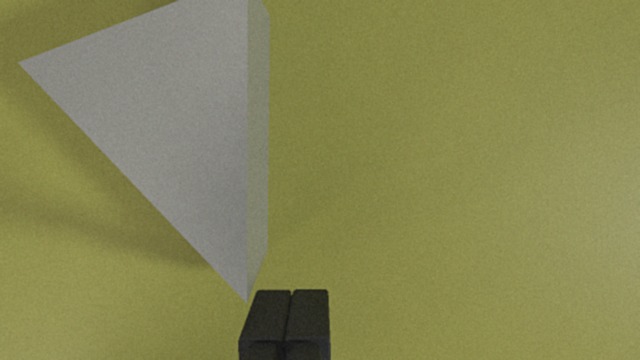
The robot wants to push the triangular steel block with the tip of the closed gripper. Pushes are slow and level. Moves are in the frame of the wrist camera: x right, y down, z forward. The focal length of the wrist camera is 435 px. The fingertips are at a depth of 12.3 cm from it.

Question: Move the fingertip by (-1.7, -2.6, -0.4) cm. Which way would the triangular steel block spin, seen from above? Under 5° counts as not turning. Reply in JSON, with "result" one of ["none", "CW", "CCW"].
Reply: {"result": "CW"}

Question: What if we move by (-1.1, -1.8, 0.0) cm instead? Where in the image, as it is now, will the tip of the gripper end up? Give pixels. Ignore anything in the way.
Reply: (252, 238)

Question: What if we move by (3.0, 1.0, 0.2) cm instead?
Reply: (398, 336)

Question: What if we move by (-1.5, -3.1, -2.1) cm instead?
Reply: (222, 195)
